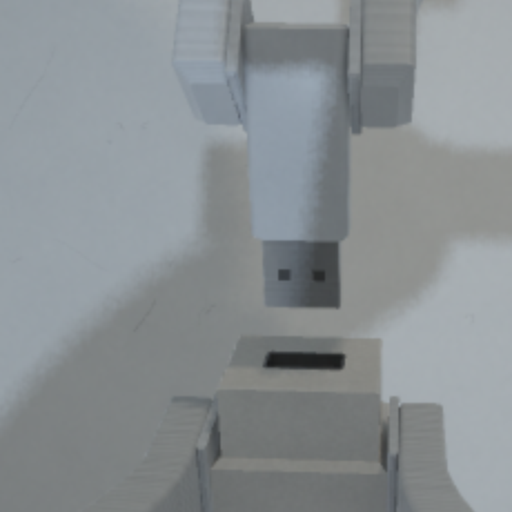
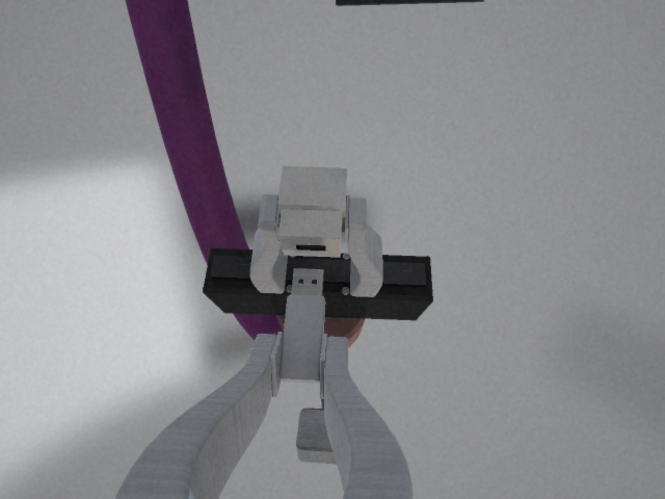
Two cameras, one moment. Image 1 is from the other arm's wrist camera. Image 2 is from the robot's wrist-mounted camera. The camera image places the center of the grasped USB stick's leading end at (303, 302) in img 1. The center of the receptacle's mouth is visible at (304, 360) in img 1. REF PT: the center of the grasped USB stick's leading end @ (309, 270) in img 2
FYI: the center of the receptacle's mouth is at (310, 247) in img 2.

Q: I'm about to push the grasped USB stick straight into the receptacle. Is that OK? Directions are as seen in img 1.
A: Yes. It's lined up and straight, so slide it straight in.
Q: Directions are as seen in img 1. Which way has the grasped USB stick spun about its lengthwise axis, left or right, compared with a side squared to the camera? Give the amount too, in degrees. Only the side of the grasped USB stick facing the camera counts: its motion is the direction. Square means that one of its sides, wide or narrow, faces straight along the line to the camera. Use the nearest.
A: 7° left
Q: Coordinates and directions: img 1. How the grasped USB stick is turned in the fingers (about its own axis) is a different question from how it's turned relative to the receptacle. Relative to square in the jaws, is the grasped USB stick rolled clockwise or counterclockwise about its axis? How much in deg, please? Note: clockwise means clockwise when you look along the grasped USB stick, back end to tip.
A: 1° clockwise
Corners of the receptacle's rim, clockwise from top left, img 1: (269, 352), (343, 354), (340, 369), (265, 367)
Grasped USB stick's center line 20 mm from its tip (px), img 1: (301, 182)
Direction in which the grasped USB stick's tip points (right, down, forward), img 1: [-0.02, 0.93, 0.36]
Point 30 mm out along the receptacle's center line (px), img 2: (305, 317)
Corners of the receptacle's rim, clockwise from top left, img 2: (295, 244), (325, 245), (325, 250), (296, 249)
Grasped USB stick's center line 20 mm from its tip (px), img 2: (305, 318)
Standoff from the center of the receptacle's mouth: 0.0105 m
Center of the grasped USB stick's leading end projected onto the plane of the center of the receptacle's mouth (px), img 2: (310, 247)
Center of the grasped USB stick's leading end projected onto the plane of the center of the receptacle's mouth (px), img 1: (304, 360)
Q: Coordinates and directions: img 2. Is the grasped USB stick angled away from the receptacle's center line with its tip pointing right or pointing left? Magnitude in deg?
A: 0°
